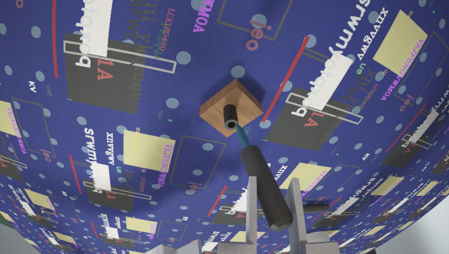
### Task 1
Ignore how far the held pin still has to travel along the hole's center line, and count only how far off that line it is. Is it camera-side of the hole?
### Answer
Yes.

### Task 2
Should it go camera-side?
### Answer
No.

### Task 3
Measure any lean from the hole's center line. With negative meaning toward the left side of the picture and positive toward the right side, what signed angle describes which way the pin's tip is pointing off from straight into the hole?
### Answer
-12°

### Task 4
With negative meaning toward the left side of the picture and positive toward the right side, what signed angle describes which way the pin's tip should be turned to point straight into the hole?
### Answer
+12°

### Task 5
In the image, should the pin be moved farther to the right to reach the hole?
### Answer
No

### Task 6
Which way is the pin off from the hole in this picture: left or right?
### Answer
right

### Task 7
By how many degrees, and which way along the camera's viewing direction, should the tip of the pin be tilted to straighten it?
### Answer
3° away from the camera
